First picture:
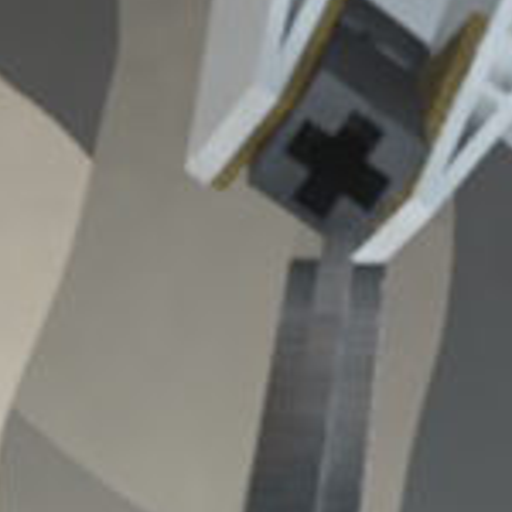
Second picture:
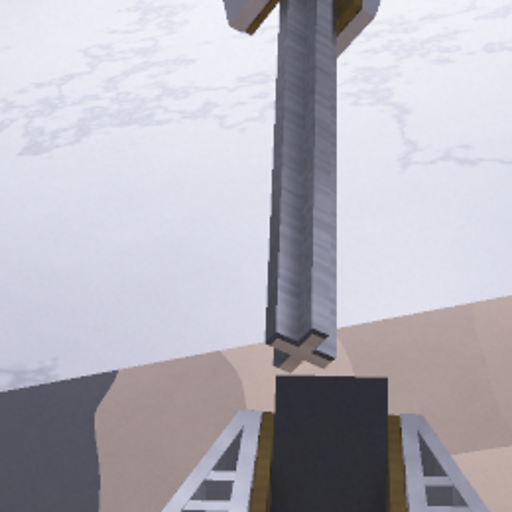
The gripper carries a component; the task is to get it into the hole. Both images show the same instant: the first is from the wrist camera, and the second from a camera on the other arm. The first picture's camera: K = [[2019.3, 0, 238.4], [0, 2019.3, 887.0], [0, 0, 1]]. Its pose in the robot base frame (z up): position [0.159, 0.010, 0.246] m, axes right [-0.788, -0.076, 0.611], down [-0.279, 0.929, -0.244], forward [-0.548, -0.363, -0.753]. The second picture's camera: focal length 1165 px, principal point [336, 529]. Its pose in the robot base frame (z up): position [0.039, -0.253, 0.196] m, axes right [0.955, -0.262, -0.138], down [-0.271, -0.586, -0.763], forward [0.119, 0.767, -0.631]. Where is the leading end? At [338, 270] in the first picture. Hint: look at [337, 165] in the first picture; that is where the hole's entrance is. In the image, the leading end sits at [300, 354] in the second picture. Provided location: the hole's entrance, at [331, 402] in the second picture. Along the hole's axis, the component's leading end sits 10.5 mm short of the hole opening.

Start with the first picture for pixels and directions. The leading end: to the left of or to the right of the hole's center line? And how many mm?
left, 0.5 mm
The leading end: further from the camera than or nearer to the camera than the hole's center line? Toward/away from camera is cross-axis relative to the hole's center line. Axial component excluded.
further
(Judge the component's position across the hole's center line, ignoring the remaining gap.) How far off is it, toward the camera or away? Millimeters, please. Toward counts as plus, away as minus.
-7.3 mm
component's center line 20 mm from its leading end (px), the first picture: [324, 368]
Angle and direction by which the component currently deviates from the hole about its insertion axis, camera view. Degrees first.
33° counterclockwise
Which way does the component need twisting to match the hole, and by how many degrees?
Clockwise, 33°
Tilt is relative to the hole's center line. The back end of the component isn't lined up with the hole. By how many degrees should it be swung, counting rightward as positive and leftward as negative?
+5°
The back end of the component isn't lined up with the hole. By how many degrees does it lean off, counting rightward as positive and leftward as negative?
-5°
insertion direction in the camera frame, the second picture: [-0.02, 0.93, -0.38]
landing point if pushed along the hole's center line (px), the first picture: [336, 238]
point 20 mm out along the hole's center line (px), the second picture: [334, 267]
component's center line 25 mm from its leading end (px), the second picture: [303, 218]
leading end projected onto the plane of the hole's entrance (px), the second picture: [298, 424]
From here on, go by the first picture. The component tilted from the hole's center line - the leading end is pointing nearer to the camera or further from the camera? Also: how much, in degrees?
nearer, 7°
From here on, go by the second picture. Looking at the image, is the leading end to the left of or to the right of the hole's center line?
left
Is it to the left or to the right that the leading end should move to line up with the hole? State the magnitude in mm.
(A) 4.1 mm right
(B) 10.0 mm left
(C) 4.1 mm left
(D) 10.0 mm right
A
